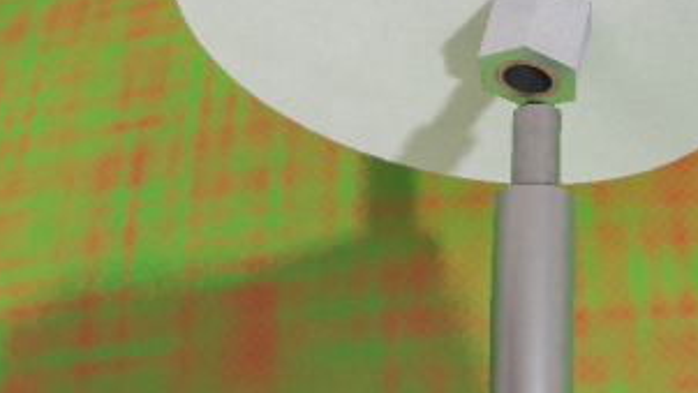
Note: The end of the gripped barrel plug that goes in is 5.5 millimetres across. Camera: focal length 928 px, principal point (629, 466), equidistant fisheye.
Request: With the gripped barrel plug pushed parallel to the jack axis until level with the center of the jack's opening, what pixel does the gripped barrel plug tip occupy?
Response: (542, 84)
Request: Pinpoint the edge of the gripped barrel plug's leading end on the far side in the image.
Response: (535, 113)
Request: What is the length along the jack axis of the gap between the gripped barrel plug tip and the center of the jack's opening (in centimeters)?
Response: 0.32 cm
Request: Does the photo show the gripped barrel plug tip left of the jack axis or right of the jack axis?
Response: Right
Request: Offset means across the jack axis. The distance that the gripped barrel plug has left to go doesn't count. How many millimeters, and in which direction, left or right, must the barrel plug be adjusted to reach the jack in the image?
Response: 1.9 mm, left
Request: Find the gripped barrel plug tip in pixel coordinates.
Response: (537, 107)
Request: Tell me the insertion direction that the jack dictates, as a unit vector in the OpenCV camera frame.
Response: [0.15, -0.97, 0.21]
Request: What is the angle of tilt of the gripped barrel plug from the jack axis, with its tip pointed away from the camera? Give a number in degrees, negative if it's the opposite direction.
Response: -8.2
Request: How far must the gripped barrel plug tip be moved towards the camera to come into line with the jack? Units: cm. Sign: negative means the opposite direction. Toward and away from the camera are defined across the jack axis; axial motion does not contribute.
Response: +0.03
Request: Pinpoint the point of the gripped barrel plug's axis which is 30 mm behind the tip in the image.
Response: (531, 367)
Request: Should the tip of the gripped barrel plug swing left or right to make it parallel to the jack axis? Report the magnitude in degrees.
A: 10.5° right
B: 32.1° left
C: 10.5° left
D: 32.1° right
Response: A
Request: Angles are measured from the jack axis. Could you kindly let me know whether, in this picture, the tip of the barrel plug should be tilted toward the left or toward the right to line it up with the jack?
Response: The tip should be tilted toward the right.
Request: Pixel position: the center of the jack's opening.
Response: (527, 79)
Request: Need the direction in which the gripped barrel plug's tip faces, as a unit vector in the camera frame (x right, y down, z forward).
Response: [0.00, -1.00, 0.03]
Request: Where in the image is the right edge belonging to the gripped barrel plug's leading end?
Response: (554, 107)
